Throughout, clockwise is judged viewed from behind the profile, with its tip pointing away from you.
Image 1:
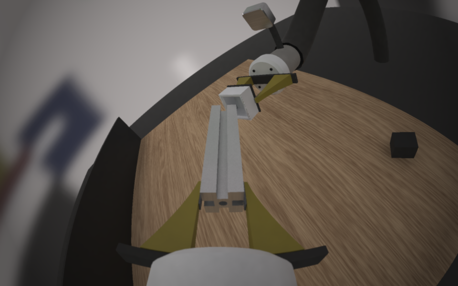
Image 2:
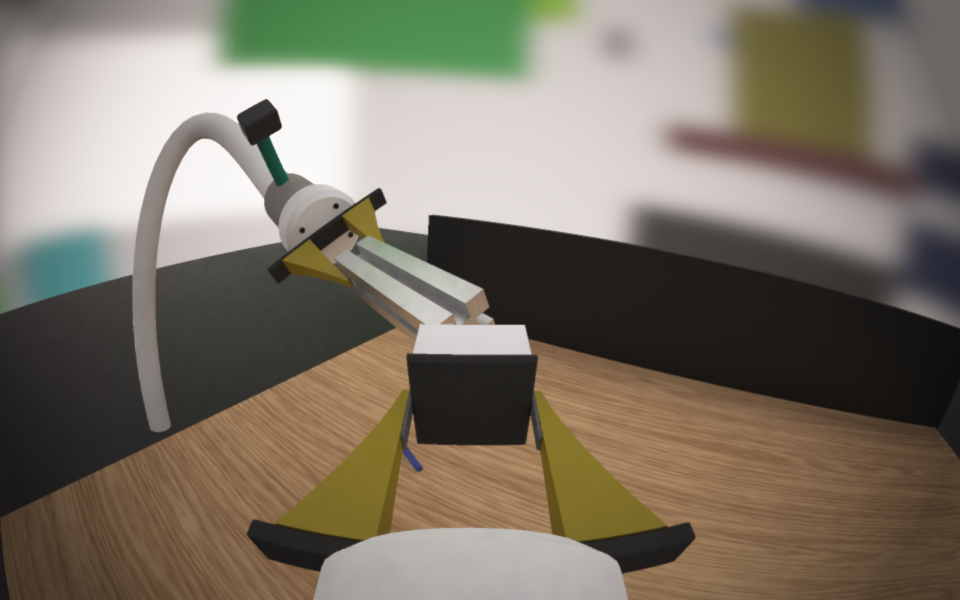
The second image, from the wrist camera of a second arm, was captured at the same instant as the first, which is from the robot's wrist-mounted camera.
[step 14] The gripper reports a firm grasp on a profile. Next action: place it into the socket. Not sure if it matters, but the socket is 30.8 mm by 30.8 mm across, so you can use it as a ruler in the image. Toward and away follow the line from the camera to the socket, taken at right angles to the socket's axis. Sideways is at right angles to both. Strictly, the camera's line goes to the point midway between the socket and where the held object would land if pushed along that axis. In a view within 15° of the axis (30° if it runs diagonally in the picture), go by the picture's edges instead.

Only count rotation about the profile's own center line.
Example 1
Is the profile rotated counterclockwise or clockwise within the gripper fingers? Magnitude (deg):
4° counterclockwise

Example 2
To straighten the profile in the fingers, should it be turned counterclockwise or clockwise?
clockwise
